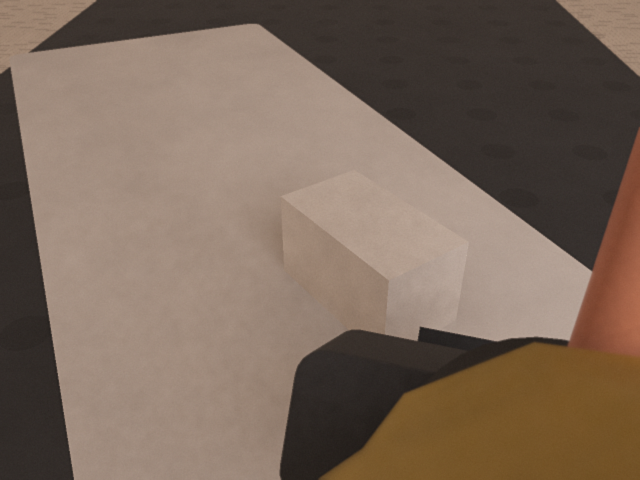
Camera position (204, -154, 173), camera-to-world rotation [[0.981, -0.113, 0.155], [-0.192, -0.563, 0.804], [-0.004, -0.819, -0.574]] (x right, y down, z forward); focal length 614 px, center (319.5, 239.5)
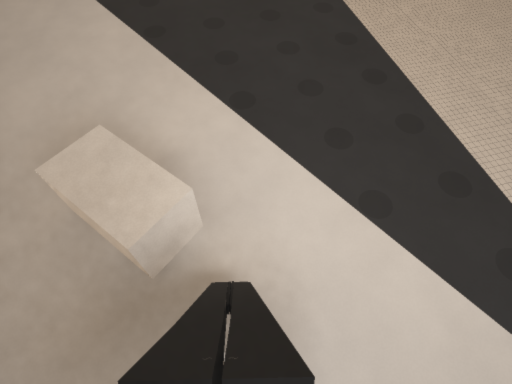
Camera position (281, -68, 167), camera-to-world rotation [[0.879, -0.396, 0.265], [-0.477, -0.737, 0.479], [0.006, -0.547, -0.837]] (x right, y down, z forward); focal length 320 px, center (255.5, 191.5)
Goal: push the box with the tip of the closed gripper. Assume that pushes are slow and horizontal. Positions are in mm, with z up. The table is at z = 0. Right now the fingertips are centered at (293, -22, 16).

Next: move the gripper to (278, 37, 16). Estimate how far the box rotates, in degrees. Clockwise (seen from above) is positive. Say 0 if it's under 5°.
-10
